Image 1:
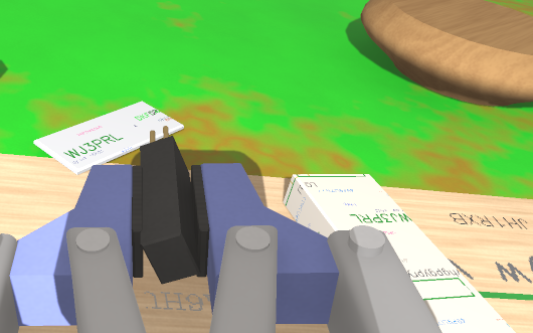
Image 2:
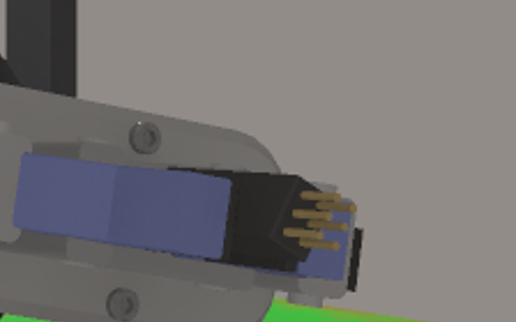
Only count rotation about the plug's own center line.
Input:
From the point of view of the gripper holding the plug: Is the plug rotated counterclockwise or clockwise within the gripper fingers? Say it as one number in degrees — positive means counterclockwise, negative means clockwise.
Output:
21

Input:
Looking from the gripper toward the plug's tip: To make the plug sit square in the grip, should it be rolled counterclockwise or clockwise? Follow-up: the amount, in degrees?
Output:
clockwise, 21 degrees

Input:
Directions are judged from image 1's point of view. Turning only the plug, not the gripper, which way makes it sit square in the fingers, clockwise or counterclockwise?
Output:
clockwise
